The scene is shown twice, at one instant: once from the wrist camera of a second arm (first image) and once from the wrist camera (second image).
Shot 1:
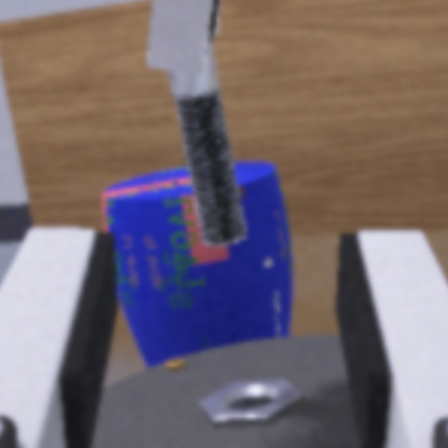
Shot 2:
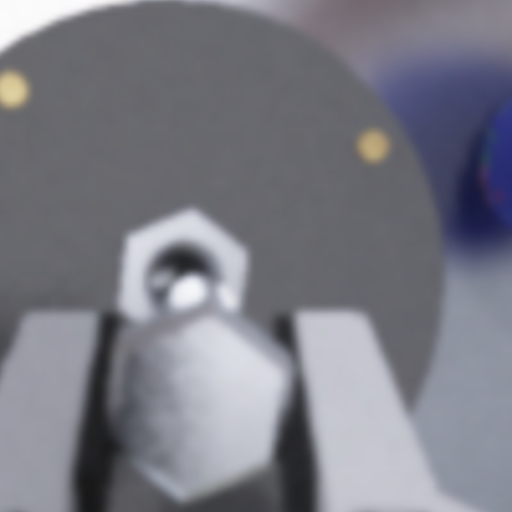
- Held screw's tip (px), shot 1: (224,237)
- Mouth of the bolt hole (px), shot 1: (250,397)
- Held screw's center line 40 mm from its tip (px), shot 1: (195,84)
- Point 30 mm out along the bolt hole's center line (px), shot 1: (233,291)
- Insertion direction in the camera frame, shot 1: [0.14, 0.95, 0.27]
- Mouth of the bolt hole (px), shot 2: (183,280)
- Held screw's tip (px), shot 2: (198,312)
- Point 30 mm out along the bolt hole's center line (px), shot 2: (209,297)
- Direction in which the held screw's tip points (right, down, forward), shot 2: [-0.03, -0.19, 0.98]
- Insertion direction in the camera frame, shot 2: [-0.20, -0.19, 0.96]
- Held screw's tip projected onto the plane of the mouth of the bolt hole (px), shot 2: (160,282)
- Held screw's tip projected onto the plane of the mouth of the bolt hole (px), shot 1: (250,404)
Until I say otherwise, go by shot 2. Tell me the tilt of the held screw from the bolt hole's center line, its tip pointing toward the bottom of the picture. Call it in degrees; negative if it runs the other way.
0
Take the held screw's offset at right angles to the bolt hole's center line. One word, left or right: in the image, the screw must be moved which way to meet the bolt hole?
right
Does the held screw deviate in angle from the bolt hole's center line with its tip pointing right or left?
Right
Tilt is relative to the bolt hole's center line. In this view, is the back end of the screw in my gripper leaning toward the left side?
Yes
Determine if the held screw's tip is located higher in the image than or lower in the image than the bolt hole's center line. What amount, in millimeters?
0 mm
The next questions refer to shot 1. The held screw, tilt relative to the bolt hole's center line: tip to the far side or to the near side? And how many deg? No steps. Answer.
Far side, 10°
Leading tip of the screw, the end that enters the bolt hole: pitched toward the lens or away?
Away
